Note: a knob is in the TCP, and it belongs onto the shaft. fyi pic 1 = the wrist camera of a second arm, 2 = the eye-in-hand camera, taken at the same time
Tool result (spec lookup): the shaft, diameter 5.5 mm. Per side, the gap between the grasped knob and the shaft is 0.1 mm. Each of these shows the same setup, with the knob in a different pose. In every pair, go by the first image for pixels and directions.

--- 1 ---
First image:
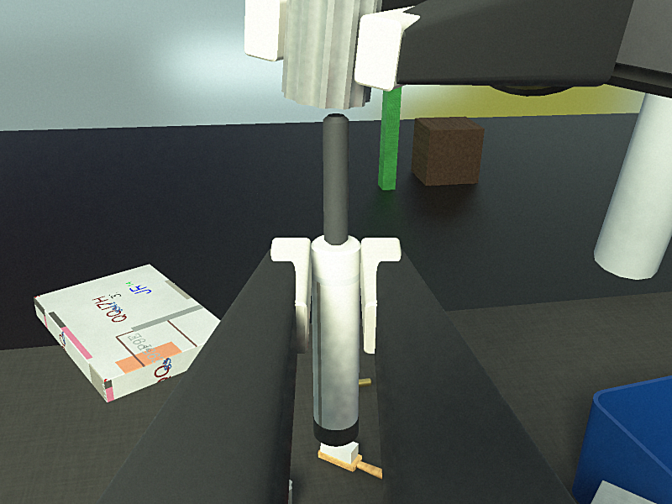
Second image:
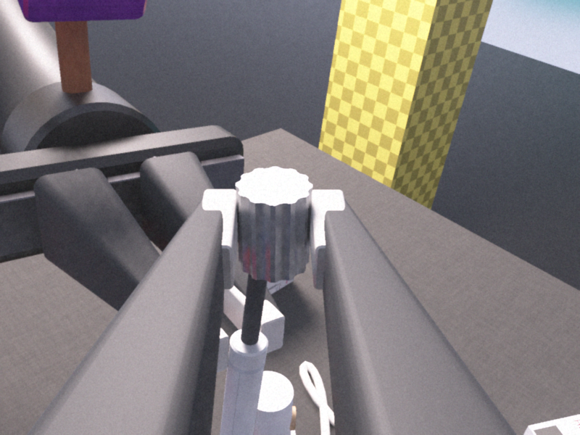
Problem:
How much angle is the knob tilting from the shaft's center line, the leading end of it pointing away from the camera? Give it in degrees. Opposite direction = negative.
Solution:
+4
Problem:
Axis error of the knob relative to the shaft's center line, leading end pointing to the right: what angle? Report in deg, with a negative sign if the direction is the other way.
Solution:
-5
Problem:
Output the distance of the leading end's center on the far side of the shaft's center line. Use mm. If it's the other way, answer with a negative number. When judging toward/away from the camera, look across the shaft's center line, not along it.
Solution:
+3.3
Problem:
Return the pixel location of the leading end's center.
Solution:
(325, 95)
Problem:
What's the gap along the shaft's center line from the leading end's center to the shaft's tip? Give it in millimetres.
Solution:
3.3 mm

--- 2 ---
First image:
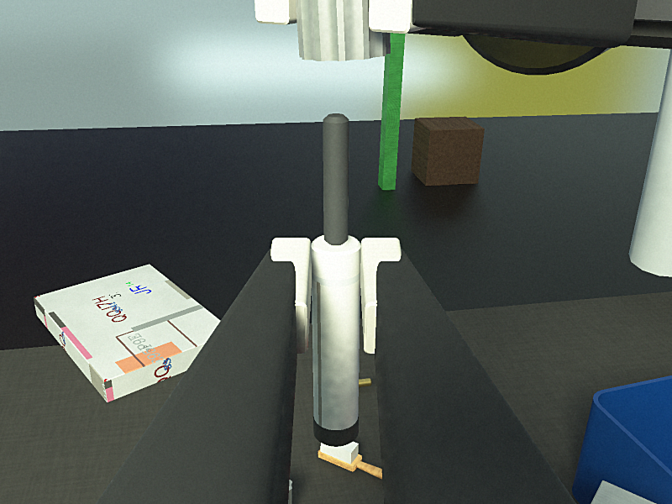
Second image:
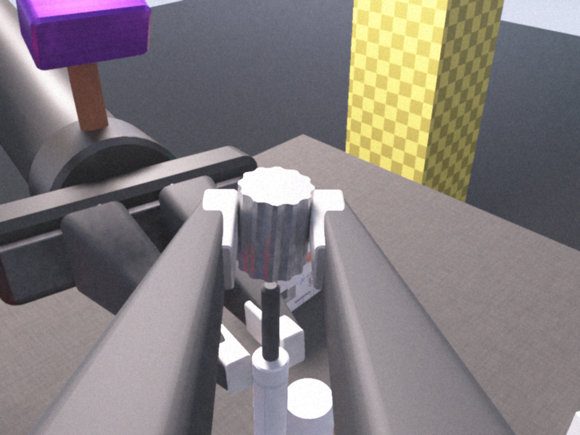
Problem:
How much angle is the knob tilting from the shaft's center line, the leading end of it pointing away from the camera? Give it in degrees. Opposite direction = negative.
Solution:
-2
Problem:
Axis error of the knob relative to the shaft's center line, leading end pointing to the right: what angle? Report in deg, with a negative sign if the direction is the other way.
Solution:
+3
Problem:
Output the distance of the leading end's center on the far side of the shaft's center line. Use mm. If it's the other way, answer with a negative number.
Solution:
+3.2
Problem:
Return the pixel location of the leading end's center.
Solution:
(344, 55)
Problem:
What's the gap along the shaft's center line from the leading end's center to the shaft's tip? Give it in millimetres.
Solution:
11.6 mm

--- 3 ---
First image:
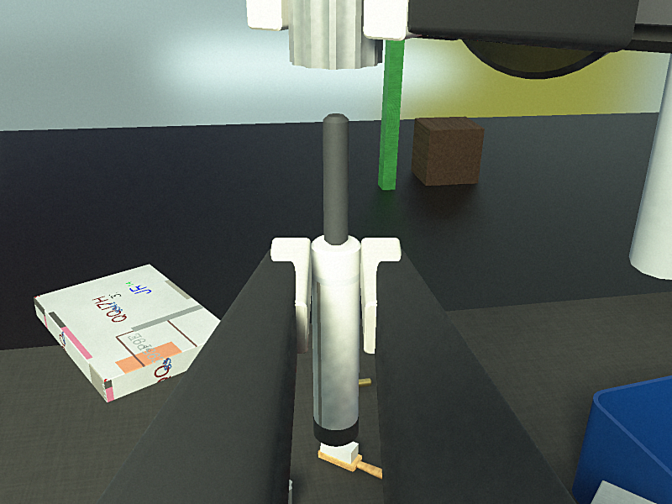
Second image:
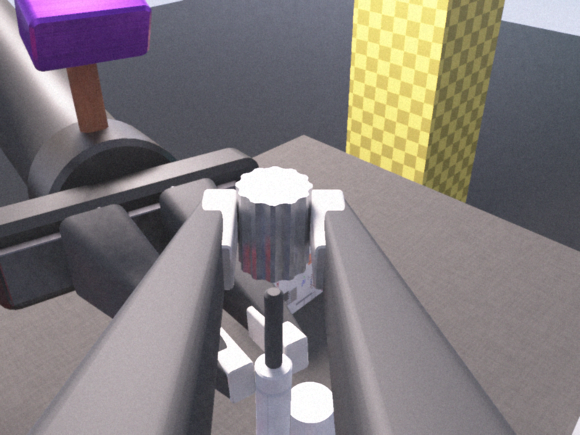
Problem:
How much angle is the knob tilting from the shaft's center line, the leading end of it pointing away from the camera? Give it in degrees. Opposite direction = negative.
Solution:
0
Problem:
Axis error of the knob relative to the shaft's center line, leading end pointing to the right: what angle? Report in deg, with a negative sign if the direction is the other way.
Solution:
0
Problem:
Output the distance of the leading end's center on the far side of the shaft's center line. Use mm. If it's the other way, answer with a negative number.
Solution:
0.0
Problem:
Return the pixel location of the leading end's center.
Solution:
(335, 61)
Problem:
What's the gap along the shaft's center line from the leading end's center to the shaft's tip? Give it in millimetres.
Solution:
10.8 mm

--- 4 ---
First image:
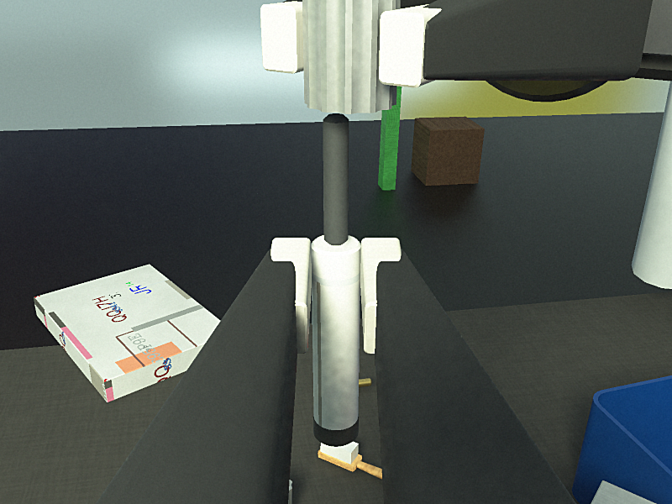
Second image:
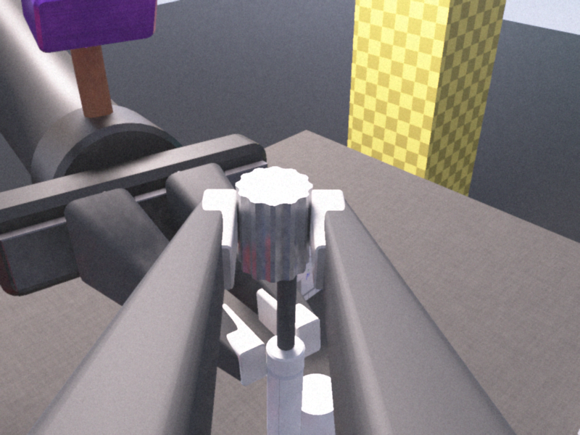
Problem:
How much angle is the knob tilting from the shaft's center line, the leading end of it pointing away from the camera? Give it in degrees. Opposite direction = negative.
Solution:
0
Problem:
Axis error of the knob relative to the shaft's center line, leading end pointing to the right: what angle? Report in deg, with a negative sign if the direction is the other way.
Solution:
0
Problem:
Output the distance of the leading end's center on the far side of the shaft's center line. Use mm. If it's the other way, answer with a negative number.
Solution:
-2.0
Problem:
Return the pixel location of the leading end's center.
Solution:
(350, 103)
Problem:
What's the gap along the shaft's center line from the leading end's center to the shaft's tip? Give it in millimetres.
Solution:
2.9 mm

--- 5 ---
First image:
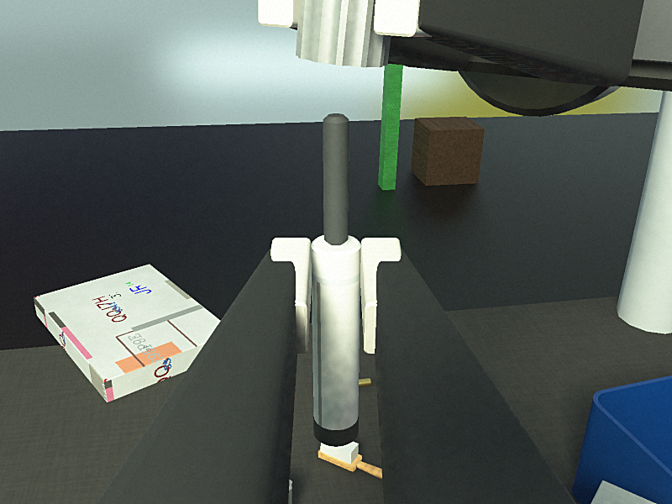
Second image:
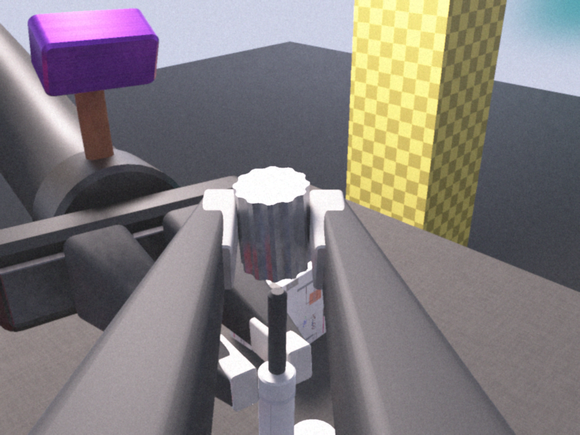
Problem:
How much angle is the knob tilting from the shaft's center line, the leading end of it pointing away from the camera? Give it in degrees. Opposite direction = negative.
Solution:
-3
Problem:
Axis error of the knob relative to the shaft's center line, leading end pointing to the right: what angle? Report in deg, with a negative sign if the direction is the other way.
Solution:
-6
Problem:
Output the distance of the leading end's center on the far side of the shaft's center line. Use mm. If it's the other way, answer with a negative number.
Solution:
+1.1
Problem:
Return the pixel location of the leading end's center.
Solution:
(341, 60)
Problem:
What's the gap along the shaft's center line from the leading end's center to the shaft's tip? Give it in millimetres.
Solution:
10.9 mm
